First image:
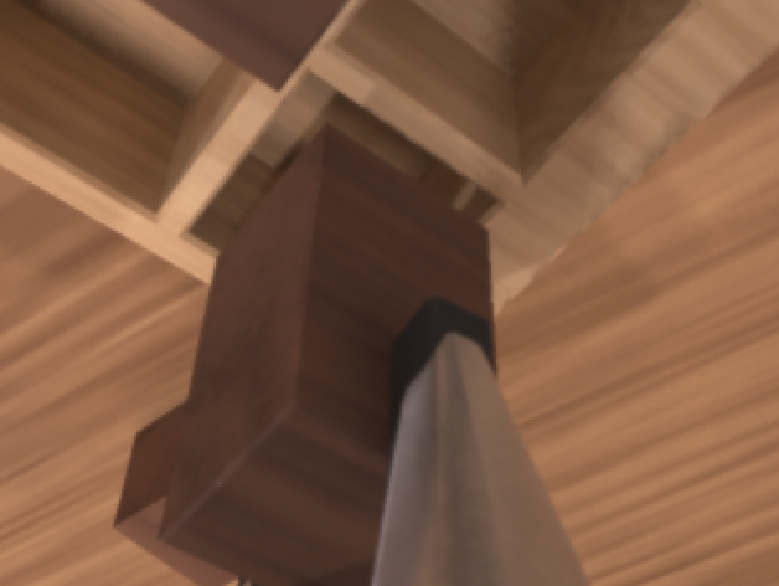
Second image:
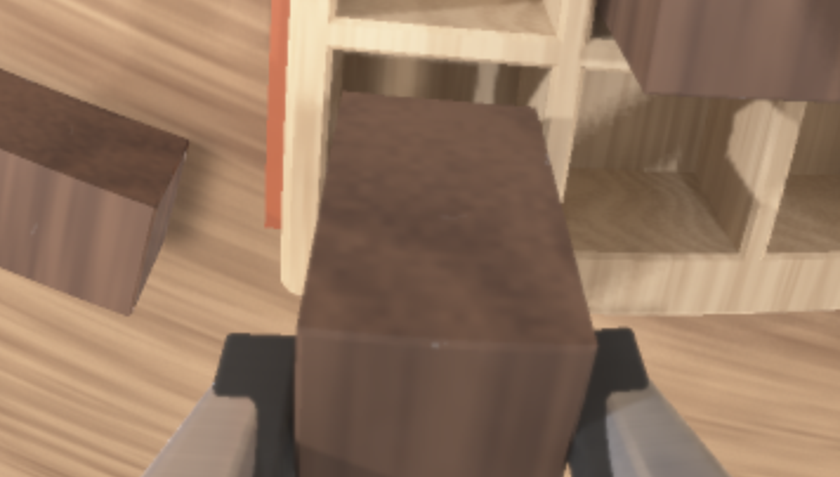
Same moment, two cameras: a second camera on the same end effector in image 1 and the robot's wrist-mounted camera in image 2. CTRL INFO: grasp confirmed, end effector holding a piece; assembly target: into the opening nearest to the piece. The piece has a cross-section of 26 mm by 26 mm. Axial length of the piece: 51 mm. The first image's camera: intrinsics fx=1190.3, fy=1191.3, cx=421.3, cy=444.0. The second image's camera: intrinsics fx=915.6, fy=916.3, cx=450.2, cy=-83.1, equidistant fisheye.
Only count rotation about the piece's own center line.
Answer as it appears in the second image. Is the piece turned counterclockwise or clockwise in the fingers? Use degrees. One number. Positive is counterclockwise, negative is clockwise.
-6.0

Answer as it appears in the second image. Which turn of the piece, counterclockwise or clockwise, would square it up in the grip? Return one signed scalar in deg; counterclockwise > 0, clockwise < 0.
+6.0
